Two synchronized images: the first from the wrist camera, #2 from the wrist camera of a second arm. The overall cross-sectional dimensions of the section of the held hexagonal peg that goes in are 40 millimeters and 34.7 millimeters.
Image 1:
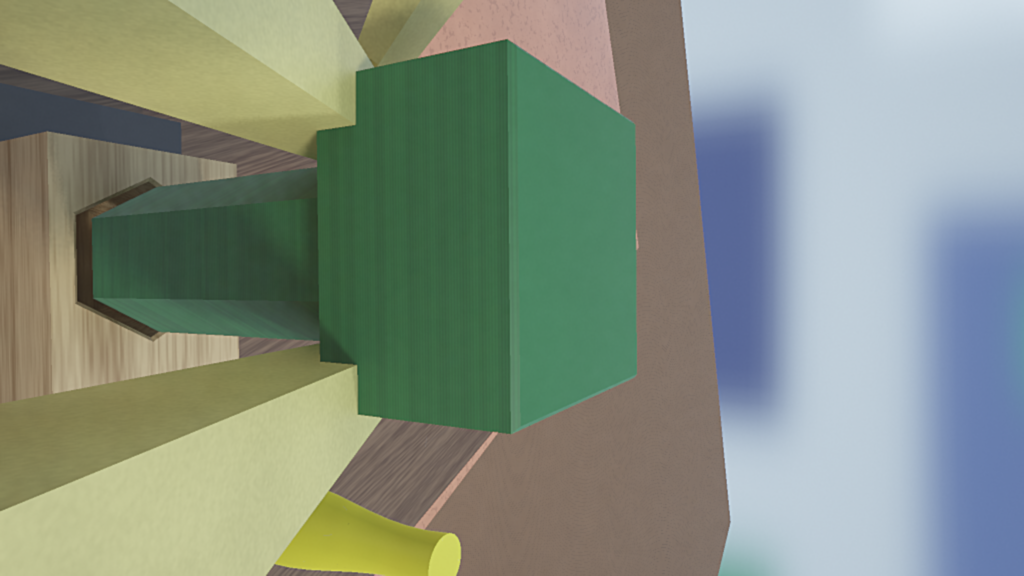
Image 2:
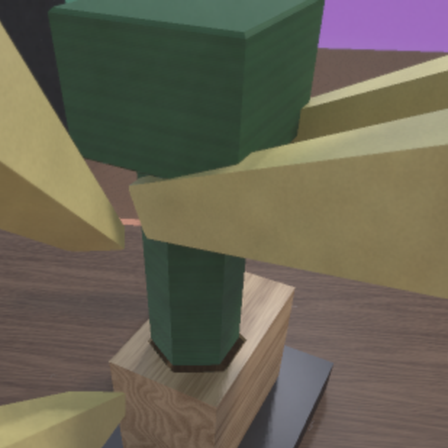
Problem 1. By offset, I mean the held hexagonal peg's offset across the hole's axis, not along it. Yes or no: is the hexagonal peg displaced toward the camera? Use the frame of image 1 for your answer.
No
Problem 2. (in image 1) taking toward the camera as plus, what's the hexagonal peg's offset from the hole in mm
-1.2 mm
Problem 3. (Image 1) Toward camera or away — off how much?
1.2 mm away from the camera.
